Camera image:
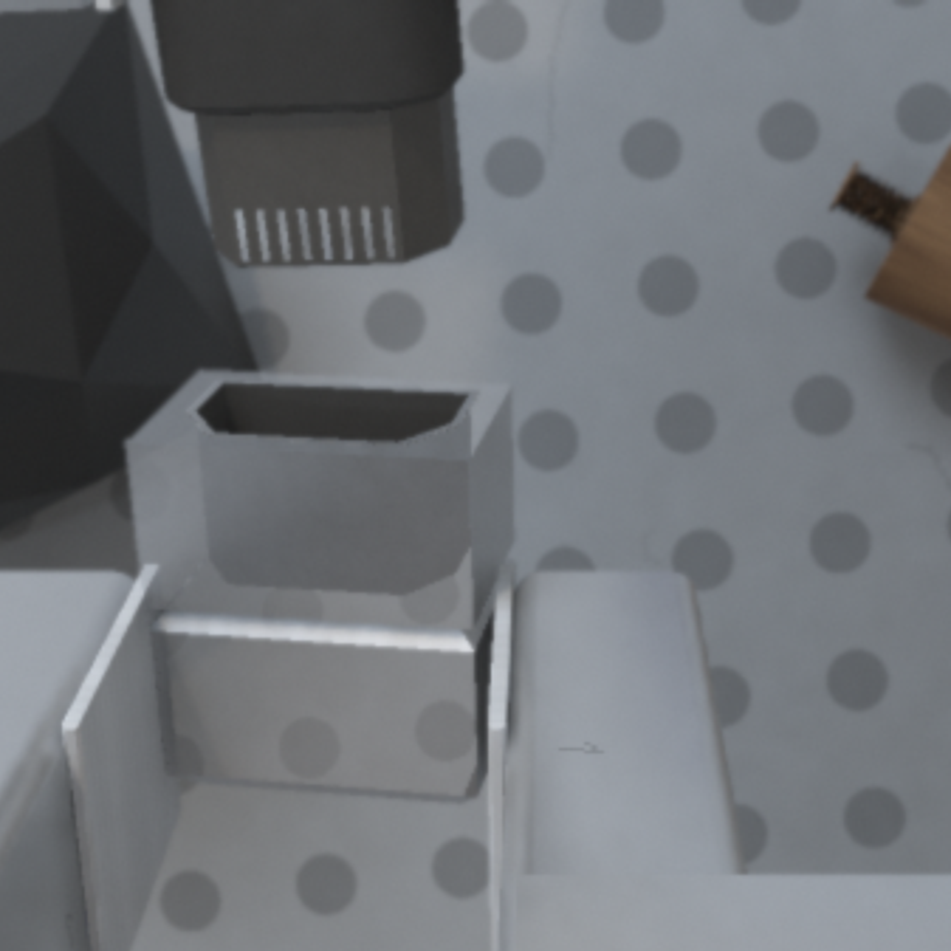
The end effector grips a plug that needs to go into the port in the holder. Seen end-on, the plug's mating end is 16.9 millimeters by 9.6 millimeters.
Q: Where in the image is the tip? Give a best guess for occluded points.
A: (335, 245)

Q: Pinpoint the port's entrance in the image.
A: (326, 412)

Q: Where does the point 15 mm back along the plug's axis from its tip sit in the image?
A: (308, 23)

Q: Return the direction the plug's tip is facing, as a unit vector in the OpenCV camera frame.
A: [0.06, 0.87, 0.49]

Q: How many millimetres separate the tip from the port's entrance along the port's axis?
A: 7.6 mm

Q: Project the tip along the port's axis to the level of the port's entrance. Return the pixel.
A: (341, 351)

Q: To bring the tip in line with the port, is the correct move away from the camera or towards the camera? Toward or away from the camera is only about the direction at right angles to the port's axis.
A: Towards

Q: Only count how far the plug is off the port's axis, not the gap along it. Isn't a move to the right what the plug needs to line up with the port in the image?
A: No

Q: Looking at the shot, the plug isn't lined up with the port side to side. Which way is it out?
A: Right

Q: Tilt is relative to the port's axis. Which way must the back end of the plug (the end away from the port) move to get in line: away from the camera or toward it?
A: Away from the camera

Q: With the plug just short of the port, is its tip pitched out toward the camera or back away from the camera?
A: Back away from the camera

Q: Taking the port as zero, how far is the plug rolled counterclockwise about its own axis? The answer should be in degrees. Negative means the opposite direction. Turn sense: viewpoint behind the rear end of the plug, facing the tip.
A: 2
